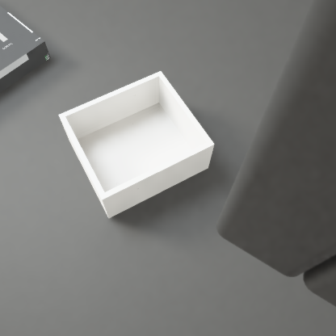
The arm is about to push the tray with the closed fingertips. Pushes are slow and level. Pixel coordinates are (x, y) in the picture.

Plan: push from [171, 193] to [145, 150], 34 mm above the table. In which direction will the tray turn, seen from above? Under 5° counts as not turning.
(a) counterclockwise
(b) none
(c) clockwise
b
